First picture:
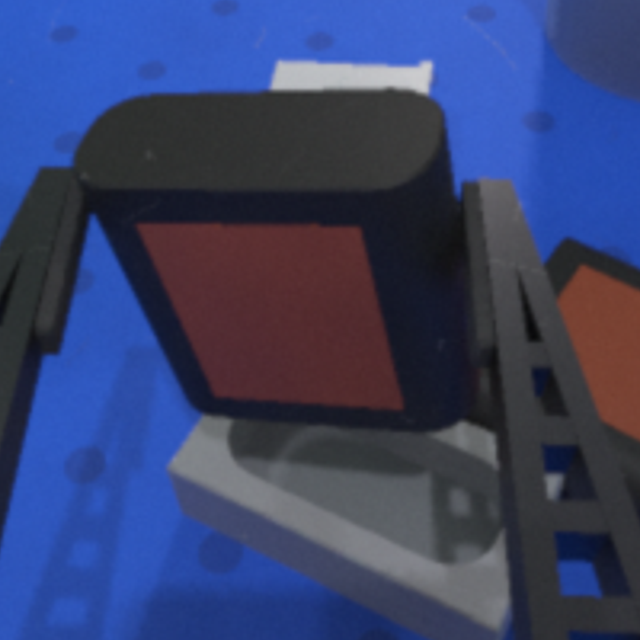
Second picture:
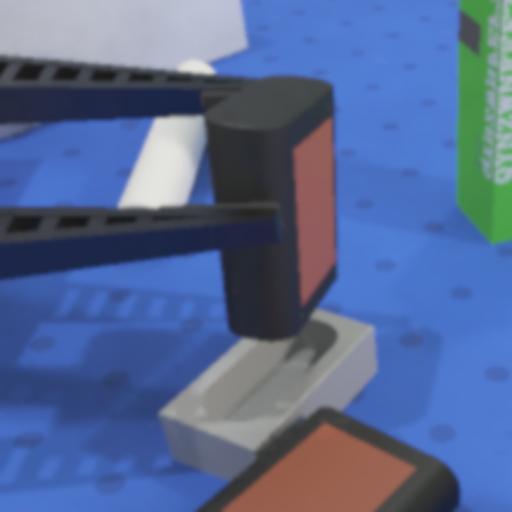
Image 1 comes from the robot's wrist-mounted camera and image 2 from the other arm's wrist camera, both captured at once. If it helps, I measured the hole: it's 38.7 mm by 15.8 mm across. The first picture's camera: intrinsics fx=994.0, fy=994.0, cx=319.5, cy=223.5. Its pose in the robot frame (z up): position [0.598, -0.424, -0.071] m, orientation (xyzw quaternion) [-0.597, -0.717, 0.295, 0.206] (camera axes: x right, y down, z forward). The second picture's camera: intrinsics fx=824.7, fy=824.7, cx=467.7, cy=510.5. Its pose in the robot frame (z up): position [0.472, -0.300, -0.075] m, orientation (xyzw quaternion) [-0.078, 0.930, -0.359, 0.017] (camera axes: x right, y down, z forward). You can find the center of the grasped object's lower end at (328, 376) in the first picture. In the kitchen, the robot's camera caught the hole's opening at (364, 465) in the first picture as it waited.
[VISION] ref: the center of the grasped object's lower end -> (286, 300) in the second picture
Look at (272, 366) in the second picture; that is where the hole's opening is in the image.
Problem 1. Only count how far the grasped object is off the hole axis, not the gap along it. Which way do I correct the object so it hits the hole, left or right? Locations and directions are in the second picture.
left
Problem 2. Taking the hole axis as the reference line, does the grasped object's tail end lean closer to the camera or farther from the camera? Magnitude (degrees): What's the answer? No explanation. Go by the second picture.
7.2° farther
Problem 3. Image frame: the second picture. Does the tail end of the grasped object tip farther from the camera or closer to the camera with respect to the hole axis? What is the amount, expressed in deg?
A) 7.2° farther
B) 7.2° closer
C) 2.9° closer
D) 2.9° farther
A
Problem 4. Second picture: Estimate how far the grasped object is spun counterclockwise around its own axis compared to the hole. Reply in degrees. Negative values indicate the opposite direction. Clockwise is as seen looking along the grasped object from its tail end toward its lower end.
16.2
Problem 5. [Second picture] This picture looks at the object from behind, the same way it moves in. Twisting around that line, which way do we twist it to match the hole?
Clockwise.
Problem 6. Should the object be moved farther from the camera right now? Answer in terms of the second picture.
No
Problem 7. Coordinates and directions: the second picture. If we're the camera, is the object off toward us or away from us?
away from us
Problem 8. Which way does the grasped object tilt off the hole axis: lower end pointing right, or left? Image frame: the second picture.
Left
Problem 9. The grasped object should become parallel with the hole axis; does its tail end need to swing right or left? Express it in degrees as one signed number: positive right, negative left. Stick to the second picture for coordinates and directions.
-5.2
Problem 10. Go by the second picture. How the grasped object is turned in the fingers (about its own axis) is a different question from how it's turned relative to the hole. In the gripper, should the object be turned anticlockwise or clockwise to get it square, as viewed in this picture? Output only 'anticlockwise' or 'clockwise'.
anticlockwise
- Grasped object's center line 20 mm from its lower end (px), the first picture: (294, 268)
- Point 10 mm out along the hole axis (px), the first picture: (362, 426)
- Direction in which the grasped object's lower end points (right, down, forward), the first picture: [0.20, 0.70, 0.68]
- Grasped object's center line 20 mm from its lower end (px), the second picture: (280, 205)
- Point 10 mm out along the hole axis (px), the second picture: (265, 328)
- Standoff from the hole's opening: 14.3 mm
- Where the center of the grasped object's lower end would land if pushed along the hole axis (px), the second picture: (295, 354)
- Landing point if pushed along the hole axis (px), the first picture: (333, 435)
